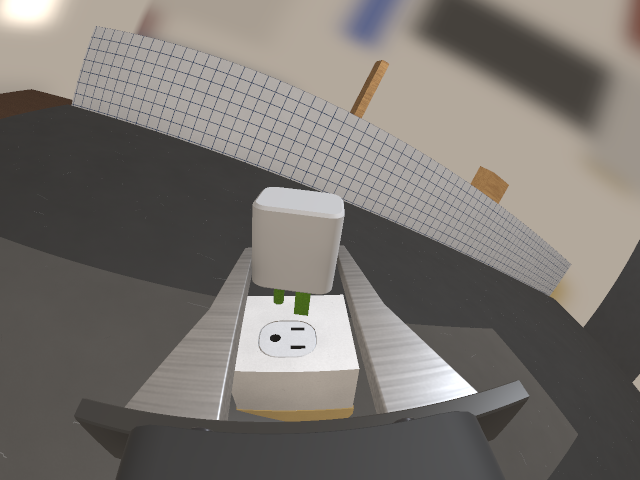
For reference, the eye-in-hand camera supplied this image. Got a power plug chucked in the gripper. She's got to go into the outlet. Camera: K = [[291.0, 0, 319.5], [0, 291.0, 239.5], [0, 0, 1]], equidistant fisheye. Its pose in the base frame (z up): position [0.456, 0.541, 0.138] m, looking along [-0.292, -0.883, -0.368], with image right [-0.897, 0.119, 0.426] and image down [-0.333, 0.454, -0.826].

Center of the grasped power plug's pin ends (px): [291, 303]
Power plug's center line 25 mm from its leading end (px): [295, 257]
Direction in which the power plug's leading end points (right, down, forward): [-0.12, 0.88, 0.46]
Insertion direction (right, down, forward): [-0.01, 0.90, 0.43]
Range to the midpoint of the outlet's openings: 14.5 cm
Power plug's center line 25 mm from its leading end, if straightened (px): [288, 256]
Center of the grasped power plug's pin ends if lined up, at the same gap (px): [285, 308]
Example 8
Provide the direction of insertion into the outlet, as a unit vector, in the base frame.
[-0.41, 0.02, -0.91]
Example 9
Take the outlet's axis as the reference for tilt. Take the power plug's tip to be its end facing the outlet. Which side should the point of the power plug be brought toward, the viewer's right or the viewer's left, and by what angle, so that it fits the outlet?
The viewer's right, 6°
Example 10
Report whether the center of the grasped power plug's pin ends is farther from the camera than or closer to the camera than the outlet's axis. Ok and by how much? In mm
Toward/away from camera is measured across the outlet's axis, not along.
3 mm farther
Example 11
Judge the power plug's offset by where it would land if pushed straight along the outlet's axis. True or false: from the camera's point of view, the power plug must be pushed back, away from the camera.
False
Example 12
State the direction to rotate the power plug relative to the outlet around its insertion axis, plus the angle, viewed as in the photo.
counterclockwise, 6°
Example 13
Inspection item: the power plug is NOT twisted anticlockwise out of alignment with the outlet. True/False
True
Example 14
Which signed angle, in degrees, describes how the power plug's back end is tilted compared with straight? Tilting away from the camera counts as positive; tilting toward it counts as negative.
-2°
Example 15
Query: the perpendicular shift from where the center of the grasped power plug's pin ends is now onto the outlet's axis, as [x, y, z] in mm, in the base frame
[2.6, 2.9, -1.1]
